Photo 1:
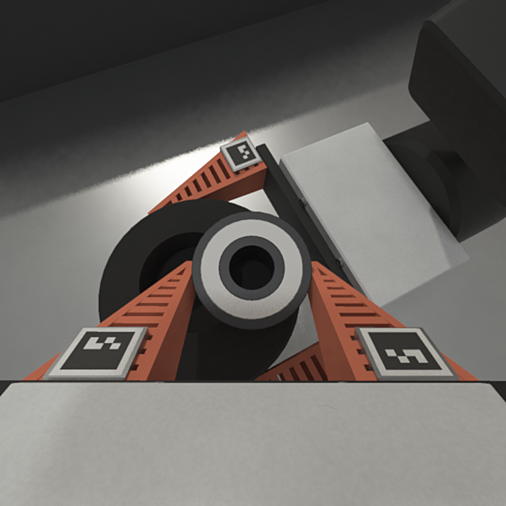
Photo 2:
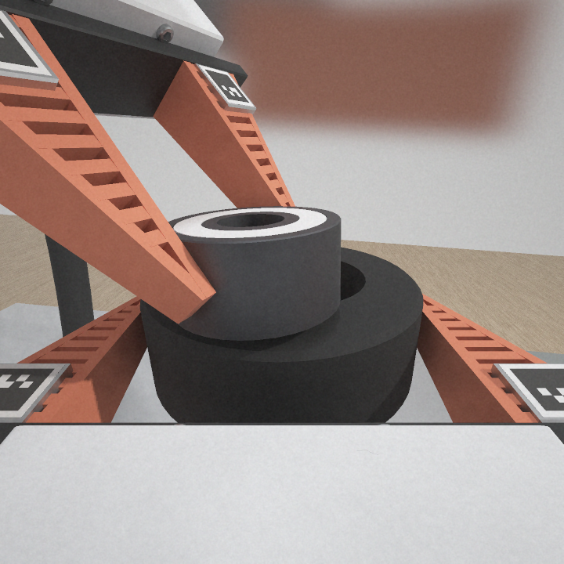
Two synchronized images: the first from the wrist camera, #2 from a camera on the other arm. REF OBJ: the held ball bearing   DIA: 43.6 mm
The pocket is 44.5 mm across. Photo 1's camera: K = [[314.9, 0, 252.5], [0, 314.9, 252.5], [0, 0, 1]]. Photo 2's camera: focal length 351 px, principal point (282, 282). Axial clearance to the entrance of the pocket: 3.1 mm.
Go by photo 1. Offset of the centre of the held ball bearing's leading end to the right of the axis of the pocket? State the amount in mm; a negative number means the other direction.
26.1

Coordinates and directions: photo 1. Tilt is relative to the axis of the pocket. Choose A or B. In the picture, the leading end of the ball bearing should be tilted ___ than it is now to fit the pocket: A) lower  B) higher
A

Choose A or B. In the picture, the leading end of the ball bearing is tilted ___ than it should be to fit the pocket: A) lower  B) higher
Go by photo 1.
B

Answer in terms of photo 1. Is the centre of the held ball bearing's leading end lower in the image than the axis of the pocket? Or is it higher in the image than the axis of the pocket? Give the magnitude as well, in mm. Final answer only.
Higher, 0.5 mm

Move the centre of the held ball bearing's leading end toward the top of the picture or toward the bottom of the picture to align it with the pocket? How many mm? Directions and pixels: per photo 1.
Down, 0.5 mm
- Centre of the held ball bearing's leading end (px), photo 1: (251, 277)
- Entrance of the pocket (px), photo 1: (191, 280)
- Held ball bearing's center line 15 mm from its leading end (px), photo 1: (251, 270)
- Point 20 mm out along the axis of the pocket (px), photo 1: (182, 268)
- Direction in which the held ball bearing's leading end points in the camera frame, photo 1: [0.00, 0.25, 0.97]
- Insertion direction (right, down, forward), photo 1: [-0.02, 0.30, 0.96]
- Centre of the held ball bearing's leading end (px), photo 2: (257, 298)
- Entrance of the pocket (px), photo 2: (296, 276)
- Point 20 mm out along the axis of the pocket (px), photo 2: (296, 216)
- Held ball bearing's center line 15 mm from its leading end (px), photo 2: (252, 243)
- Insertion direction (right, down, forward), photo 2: [0.02, 0.92, 0.38]
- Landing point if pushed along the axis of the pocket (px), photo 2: (257, 309)
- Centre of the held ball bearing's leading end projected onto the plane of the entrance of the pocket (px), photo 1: (251, 279)
